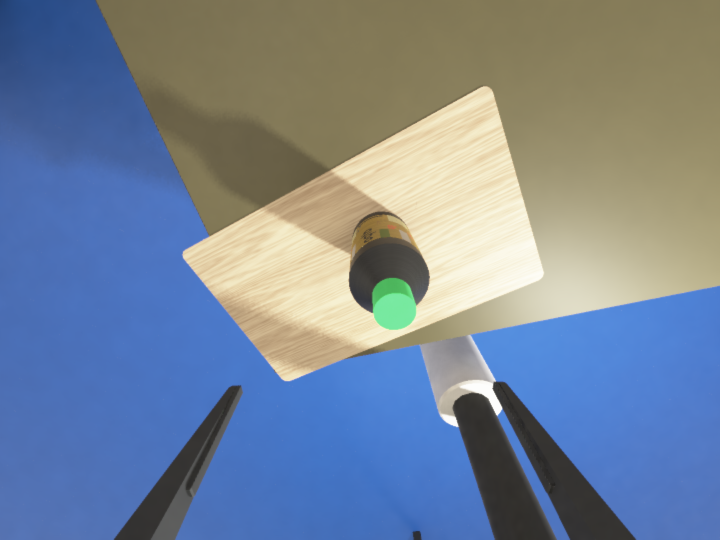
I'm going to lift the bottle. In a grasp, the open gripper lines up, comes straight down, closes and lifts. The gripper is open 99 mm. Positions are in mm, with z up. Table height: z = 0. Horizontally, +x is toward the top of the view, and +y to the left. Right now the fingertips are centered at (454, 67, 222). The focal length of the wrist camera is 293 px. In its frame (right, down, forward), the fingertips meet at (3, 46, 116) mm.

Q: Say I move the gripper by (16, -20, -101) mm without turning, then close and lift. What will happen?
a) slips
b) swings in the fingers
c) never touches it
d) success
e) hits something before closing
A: c
